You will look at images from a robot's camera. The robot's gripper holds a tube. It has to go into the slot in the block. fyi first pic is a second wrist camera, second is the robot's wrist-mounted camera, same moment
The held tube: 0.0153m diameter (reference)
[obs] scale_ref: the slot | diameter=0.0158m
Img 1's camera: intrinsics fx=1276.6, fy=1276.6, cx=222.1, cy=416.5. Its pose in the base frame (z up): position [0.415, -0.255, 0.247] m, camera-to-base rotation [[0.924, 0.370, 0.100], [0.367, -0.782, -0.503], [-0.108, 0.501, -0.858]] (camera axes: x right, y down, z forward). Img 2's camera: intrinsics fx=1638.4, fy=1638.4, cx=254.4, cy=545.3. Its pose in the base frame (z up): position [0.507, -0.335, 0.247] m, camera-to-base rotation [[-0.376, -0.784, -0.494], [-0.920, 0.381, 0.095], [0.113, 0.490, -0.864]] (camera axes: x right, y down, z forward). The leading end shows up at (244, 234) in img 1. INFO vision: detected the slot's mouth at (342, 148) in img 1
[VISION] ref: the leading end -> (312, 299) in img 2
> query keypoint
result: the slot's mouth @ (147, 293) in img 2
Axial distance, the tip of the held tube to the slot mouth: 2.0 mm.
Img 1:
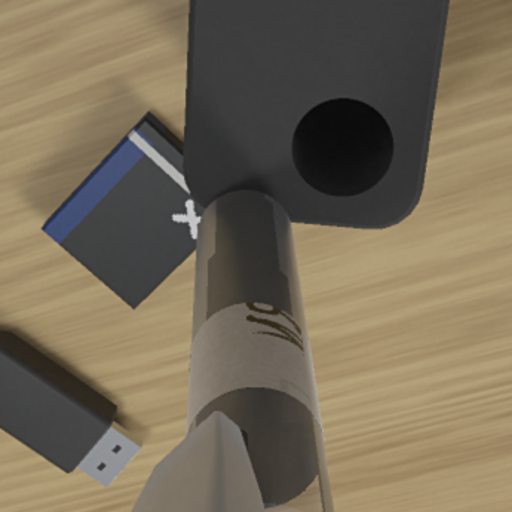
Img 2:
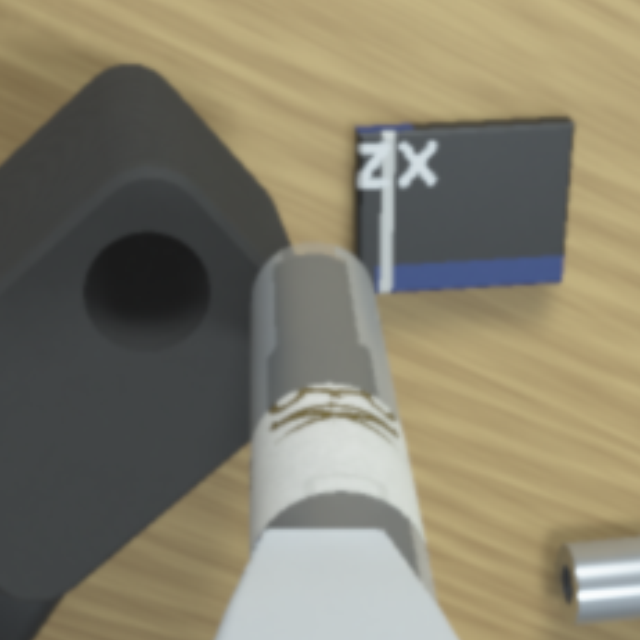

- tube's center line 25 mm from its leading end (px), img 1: (247, 291)
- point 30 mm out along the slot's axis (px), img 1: (336, 219)
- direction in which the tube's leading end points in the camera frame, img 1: [0.00, -0.46, 0.89]
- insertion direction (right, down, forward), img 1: [0.11, -0.50, 0.86]
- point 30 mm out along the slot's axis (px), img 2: (162, 391)
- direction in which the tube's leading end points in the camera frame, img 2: [0.00, -0.46, 0.89]
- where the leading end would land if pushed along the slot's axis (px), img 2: (310, 293)
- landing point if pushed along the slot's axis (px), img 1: (245, 229)
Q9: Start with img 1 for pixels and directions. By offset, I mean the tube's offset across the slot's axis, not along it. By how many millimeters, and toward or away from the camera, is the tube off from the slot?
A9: 16 mm away from the camera.
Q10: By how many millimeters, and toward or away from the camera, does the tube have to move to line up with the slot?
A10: 16 mm toward the camera.
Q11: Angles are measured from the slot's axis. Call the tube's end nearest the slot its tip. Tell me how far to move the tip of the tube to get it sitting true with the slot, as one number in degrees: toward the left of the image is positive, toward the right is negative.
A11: -6°
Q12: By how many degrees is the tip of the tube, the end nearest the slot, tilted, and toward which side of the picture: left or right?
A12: 6° to the left
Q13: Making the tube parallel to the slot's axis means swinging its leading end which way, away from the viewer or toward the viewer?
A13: toward
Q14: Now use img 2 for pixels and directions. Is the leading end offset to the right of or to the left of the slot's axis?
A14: right
